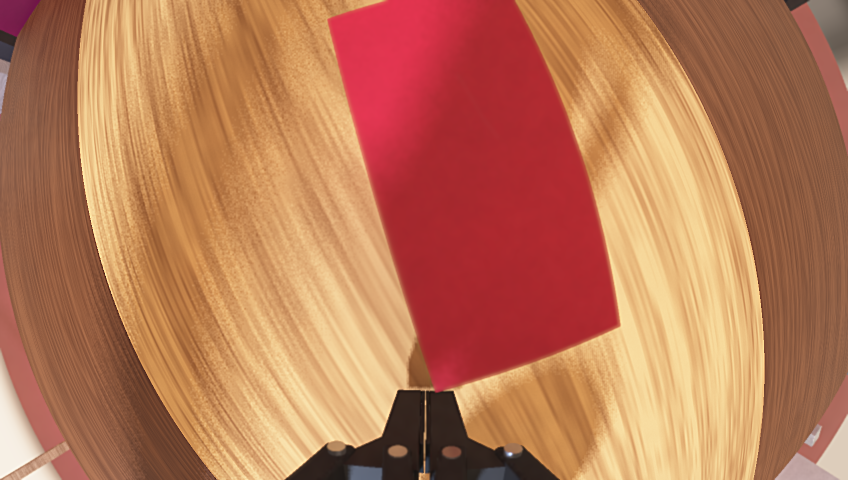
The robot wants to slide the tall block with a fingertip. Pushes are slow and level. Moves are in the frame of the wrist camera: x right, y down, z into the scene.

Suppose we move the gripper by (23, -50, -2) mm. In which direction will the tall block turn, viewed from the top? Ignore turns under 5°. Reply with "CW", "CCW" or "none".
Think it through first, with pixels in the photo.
The push goes from (425, 404) to (496, 265).
In the photo, it goes mostly up.
The center of mass is at (459, 187). Projected to the push's height, it's at (451, 197).
The push's line passes right of the center of mass.
Pushing up, right of the center of mass, turns it counterclockwise.
Answer: CCW

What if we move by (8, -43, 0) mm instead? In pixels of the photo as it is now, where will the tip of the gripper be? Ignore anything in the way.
(448, 285)

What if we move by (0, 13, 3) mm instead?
(424, 428)

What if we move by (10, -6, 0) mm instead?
(455, 390)
